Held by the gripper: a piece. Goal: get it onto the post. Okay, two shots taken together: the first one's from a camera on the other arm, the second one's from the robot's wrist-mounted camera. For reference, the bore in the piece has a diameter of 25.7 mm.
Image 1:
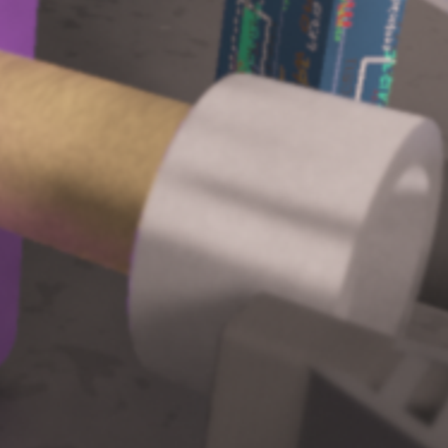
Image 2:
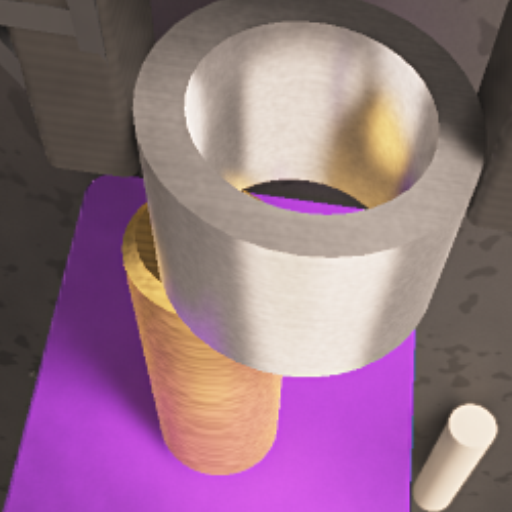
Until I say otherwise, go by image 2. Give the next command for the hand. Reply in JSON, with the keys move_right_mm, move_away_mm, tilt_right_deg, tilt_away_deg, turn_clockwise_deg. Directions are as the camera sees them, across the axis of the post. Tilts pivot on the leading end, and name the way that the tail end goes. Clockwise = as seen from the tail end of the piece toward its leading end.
{"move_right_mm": -11.8, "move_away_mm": 5.0, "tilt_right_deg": 0, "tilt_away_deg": 1, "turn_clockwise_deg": 0}
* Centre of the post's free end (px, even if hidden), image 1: (223, 210)
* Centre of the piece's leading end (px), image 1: (206, 224)
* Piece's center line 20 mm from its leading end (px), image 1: (371, 276)
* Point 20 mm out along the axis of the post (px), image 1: (374, 260)
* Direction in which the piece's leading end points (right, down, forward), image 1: [-0.87, -0.25, 0.43]
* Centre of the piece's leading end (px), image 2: (298, 257)
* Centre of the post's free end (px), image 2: (208, 238)
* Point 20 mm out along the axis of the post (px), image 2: (200, 105)
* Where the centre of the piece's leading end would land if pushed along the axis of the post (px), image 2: (296, 273)
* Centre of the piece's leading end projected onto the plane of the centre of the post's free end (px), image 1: (181, 216)
